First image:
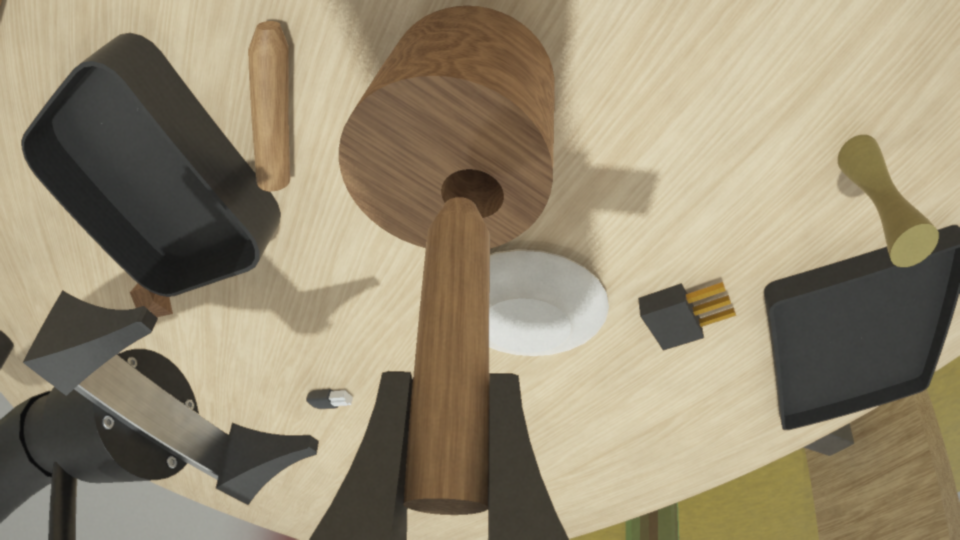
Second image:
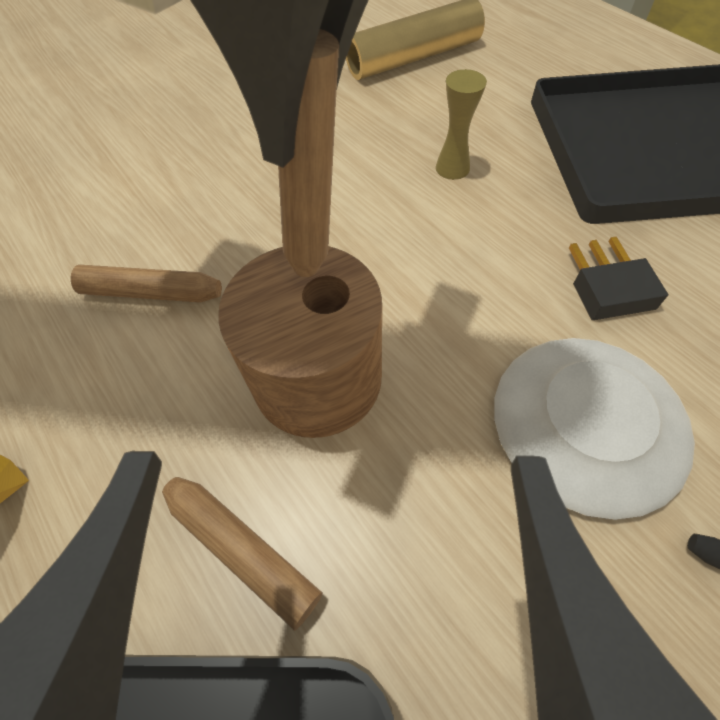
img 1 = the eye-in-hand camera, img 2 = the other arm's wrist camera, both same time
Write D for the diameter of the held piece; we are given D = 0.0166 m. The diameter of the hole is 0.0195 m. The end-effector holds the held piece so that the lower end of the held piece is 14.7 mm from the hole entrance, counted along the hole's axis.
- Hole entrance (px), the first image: (472, 194)
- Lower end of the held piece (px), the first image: (459, 209)
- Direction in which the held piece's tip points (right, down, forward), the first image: [0.01, -0.79, 0.62]
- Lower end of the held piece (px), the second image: (305, 268)
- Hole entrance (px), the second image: (325, 294)
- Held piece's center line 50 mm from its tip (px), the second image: (305, 150)
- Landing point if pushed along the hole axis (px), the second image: (310, 291)
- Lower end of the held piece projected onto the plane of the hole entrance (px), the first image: (467, 177)

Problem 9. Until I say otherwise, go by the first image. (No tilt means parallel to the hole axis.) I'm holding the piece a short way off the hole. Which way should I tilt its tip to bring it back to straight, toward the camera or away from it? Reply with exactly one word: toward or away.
away

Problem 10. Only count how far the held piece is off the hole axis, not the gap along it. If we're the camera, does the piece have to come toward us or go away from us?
away from us

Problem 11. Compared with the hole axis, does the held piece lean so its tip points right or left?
Left
